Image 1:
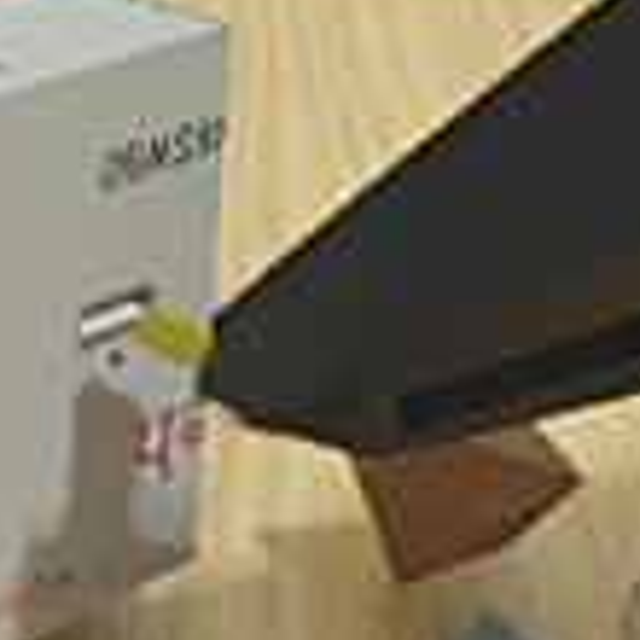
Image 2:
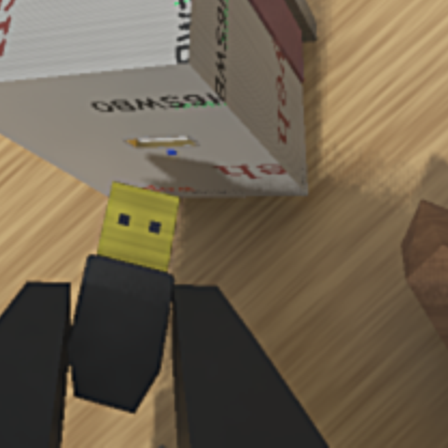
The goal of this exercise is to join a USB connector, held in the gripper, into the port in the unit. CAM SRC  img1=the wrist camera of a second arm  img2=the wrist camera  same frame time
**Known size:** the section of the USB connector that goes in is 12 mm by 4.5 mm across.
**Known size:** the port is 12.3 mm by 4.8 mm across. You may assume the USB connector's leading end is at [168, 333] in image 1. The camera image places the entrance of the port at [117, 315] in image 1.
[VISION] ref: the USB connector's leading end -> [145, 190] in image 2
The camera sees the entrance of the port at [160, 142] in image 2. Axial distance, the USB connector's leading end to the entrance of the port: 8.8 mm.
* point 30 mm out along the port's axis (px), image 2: [146, 333]
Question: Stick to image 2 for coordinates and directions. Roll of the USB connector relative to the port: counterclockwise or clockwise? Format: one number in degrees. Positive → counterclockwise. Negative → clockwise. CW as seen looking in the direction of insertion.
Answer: -26
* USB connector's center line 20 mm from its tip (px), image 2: [120, 320]
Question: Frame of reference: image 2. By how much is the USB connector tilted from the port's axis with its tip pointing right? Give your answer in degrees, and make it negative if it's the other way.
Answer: 7
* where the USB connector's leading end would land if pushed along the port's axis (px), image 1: [108, 310]
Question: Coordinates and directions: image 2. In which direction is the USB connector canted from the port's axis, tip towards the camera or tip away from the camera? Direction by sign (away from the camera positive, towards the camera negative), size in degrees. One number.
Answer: -4
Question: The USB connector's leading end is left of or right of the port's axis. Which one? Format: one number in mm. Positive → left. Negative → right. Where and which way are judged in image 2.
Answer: 2.0
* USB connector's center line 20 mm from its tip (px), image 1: [295, 394]
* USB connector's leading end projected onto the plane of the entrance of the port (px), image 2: [150, 140]
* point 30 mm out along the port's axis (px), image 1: [329, 396]
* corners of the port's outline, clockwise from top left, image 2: [125, 139], [187, 136], [196, 145], [136, 147]
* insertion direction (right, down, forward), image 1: [-0.75, -0.25, 0.61]
